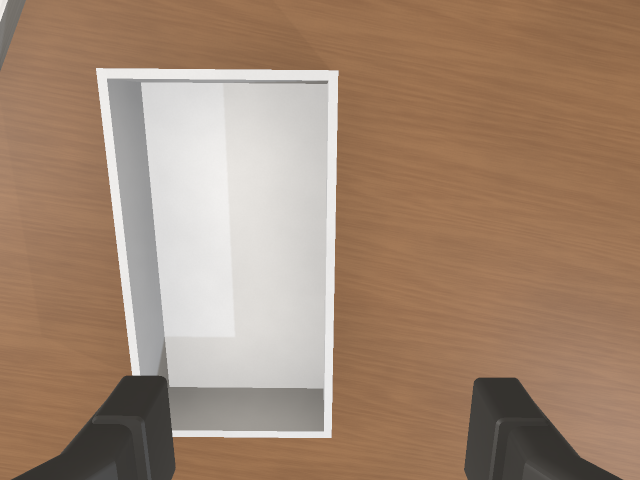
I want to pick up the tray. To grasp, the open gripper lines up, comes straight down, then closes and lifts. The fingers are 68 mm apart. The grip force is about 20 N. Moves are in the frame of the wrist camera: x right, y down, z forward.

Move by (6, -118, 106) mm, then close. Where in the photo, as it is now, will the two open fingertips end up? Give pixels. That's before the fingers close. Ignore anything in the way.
(258, 73) and (407, 74)

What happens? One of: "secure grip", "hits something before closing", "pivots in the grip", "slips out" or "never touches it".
hits something before closing

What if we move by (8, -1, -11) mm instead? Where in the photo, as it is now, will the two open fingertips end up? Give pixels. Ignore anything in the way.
(193, 440) and (524, 441)

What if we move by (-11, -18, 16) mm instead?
(150, 331) and (408, 332)
